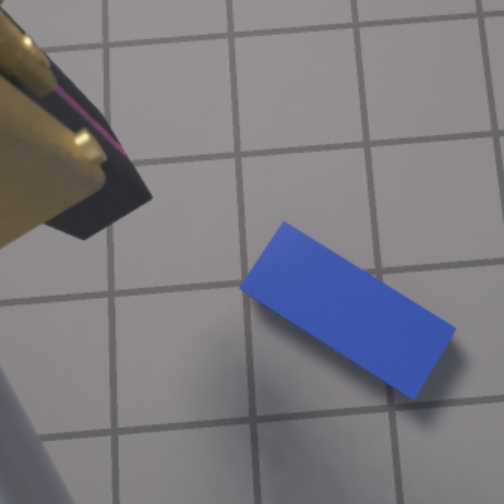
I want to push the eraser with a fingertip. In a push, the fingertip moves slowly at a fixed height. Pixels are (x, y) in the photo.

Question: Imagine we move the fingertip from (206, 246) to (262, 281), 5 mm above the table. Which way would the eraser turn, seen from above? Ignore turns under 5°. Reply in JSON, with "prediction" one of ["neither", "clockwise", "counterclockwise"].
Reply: {"prediction": "neither"}
